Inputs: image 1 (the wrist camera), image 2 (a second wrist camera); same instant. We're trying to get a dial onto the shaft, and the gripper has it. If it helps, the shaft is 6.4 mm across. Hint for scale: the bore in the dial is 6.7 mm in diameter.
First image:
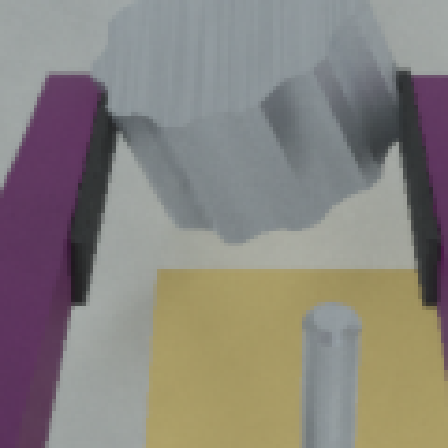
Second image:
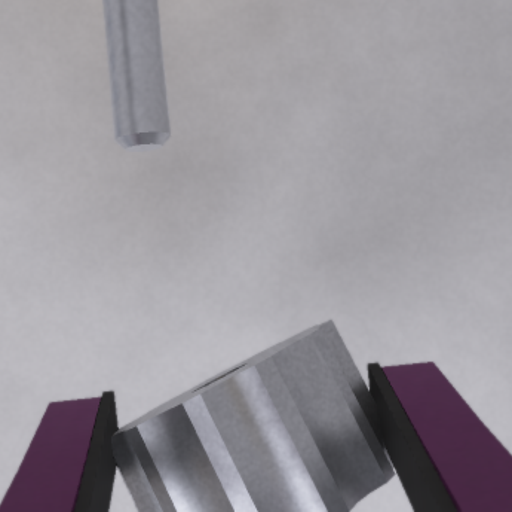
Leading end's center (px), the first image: (281, 141)
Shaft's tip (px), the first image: (332, 317)
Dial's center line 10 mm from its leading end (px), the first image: (244, 68)
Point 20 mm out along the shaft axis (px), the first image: (337, 183)
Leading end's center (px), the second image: (219, 378)
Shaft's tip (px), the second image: (143, 147)
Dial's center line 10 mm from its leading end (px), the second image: (262, 466)
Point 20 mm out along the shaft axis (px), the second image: (160, 330)
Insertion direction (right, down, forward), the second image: [-0.10, -0.97, 0.22]
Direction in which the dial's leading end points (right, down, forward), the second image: [-0.45, -0.87, 0.19]
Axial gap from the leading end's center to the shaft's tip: 25.6 mm
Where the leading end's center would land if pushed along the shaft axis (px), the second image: (194, 142)
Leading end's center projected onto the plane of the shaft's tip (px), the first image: (279, 317)

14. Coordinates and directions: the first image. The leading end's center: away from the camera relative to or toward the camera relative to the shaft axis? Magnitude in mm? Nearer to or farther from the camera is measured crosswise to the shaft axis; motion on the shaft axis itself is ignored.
Toward, 0.2 mm

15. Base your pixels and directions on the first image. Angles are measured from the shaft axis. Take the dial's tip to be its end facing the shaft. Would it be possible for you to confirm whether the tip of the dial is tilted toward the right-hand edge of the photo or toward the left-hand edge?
It is tilted toward the right-hand edge.

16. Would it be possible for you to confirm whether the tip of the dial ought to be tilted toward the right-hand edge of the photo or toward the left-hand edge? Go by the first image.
It ought to be tilted toward the left-hand edge.
